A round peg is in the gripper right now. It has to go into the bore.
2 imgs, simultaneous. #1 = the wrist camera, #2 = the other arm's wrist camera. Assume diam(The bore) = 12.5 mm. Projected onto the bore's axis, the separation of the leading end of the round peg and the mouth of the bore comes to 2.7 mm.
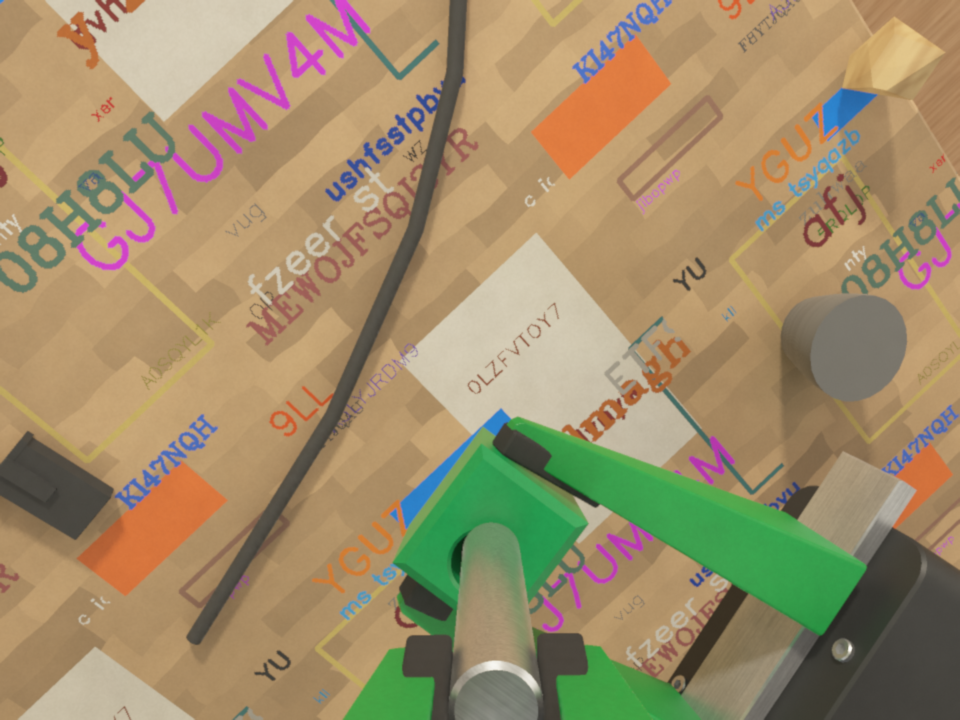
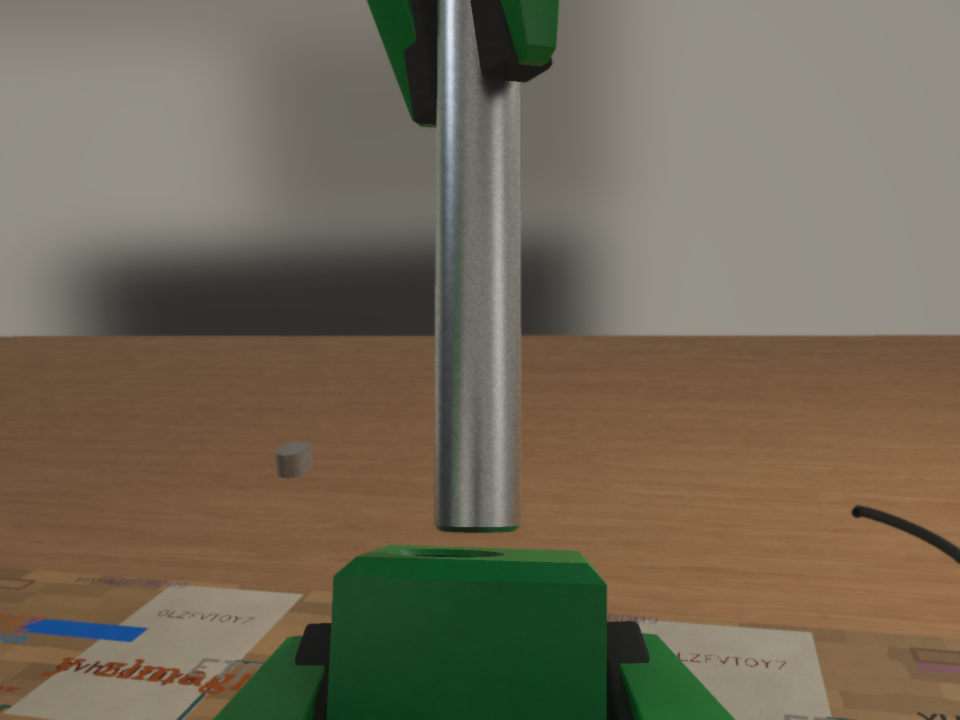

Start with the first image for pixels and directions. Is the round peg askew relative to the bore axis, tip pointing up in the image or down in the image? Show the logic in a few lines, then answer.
Tip at [491, 549]
50 mm back along its center line: [494, 647]
If it were straight, that would be at [492, 635]
The difference has a component of 11.8 px down in the image
At about 7.61 px/mm, that's 11.8 / 7.61 = 1.6 mm
Its rear end leans asin(1.6 / 50) = 2° that way, so its tip points up in the image
Answer: up
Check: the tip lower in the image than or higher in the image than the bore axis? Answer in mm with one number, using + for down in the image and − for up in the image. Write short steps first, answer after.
Tip at [491, 549], bore at [483, 564]
Gap along the axis ≈ 2.7 mm
Pushed straight in, it lands at [491, 546]
Its miss has a component of 17.7 px up in the image
Scale that way ≈ 5.25 px/mm
Offset = 17.7 / 5.25 = 3.4 mm
Answer: -3.4
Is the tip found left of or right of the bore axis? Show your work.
Tip at [491, 549], bore at [483, 564]
Gap along the axis ≈ 2.7 mm
Pushed straight in, it lands at [491, 546]
Its miss has a component of 7.7 px right
Scale that way ≈ 5.26 px/mm
Offset = 7.7 / 5.26 = 1.5 mm
Answer: right
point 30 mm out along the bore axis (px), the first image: [482, 610]
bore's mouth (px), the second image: [446, 552]
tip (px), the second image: [477, 530]
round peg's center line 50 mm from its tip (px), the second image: [478, 129]
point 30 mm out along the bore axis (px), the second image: [453, 304]
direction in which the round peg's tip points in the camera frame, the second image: [0.00, 0.99, -0.13]
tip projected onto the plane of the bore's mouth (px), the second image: [476, 553]
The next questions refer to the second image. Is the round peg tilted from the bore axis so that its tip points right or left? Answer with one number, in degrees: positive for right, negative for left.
1
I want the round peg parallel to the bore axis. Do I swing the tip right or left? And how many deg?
left, 1°
